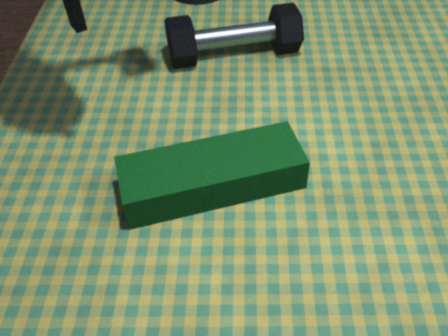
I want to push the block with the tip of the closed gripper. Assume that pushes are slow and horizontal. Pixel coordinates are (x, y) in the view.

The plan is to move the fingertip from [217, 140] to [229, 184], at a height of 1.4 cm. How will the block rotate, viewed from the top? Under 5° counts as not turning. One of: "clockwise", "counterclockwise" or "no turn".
clockwise
